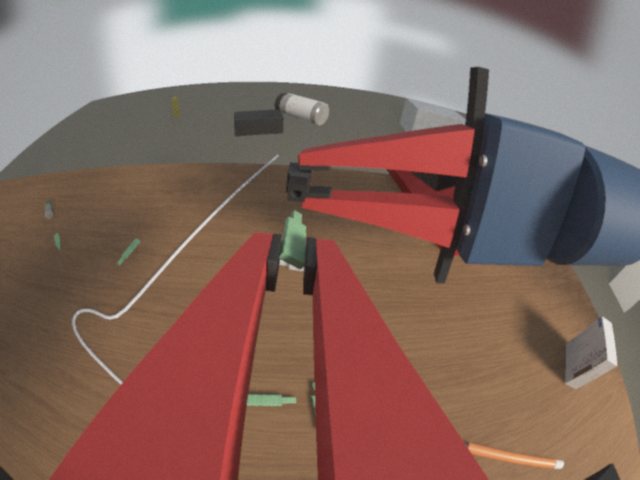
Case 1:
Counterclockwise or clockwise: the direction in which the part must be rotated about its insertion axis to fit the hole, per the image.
counterclockwise

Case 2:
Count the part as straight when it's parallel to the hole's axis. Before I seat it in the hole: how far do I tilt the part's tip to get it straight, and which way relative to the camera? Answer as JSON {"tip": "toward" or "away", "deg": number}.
{"tip": "toward", "deg": 7}

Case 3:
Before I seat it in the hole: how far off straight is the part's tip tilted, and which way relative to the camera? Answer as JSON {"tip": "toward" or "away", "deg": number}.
{"tip": "away", "deg": 7}

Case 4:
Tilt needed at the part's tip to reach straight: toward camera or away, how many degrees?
Toward, 7°

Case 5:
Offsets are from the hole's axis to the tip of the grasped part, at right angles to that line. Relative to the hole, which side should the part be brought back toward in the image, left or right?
Left

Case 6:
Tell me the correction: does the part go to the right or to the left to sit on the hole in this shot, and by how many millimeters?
To the left, 1.0 millimeters

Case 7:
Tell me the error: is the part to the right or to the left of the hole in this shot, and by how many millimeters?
To the right, 1.0 millimeters

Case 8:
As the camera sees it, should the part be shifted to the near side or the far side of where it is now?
the near side

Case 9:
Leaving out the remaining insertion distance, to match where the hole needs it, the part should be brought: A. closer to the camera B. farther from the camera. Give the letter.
A

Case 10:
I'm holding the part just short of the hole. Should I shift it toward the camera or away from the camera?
I should shift it toward the camera.
